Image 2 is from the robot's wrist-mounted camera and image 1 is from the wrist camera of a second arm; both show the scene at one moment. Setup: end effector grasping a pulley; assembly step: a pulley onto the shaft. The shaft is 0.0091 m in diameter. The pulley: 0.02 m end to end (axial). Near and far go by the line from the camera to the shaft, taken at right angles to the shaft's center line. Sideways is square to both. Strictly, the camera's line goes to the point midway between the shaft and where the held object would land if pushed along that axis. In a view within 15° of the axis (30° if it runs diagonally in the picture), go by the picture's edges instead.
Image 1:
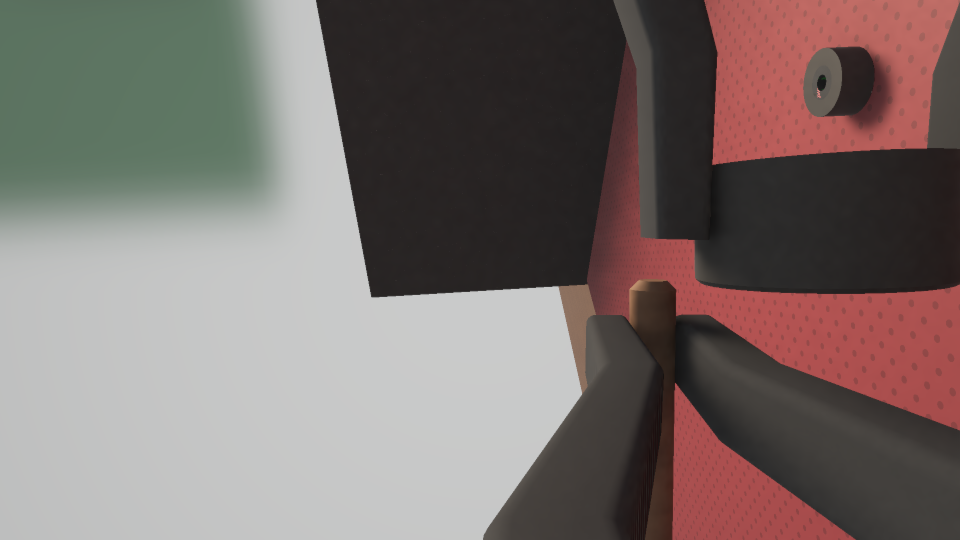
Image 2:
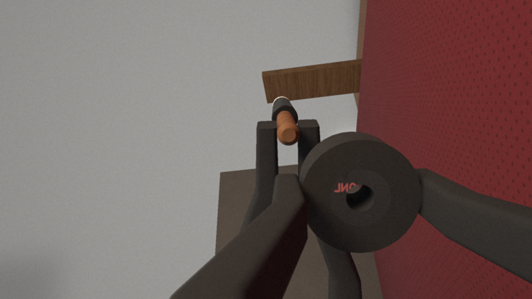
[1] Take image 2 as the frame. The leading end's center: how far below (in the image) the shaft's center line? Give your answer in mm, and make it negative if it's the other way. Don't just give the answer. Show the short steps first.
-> Leading end at [350, 181], shaft at [288, 135]
Gap along the axis ≈ 1.5 mm
Pushed straight on, it lands at [349, 180]
Its miss has a component of 45.3 px down in the image
Scale that way ≈ 2.48 px/mm
Offset = 45.3 / 2.48 = 18.3 mm
Final answer: 18.3

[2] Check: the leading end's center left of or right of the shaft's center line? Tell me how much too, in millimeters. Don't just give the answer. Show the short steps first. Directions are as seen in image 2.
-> Leading end at [350, 181], shaft at [288, 135]
Gap along the axis ≈ 1.5 mm
Pushed straight on, it lands at [349, 180]
Its miss has a component of 61.9 px right
Scale that way ≈ 2.54 px/mm
Offset = 61.9 / 2.54 = 24.4 mm
Final answer: 24.4 mm right

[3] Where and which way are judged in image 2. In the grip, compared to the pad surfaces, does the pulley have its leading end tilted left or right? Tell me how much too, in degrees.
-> 3 degrees right

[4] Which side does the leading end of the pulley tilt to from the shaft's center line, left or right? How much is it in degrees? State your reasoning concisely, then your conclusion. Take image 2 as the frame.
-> Leading end at [350, 181]
20 mm back along its center line: [360, 198]
If it were straight, that would be at [362, 198]
The difference has a component of 1.9 px left
At about 2.96 px/mm, that's 1.9 / 2.96 = 0.6 mm
Its back end leans asin(0.6 / 20) = 2° that way, so its leading end points right
Final answer: 2 degrees right
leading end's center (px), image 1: [818, 280]
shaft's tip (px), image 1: [652, 280]
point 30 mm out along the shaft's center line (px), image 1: [654, 129]
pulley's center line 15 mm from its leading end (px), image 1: [818, 192]
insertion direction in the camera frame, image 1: [0.01, 1.00, 0.07]
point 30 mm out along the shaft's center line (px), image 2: [292, 149]
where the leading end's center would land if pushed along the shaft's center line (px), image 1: [818, 289]
